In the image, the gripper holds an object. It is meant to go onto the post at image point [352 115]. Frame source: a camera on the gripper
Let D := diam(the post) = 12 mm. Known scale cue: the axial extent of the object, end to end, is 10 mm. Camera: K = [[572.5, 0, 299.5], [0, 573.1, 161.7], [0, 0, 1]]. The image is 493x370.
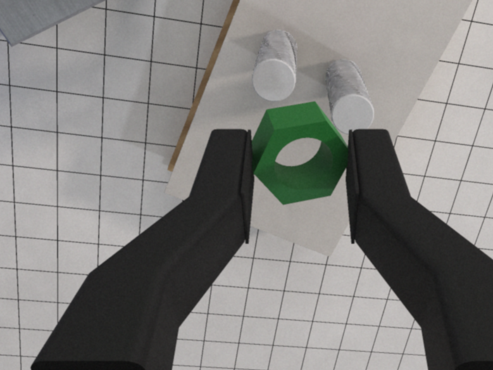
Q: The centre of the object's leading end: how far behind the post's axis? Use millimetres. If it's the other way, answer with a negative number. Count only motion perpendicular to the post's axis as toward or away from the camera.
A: -3
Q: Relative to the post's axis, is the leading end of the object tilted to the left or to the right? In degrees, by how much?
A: left, 12°
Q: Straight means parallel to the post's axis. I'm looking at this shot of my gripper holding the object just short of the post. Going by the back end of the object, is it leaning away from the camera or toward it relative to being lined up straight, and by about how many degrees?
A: Away from the camera, 9°
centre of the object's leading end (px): (294, 142)
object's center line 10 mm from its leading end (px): (303, 163)
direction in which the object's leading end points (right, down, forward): [-0.22, -0.50, 0.84]
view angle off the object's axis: 31°
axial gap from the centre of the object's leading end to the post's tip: 23 mm
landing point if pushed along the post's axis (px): (295, 110)
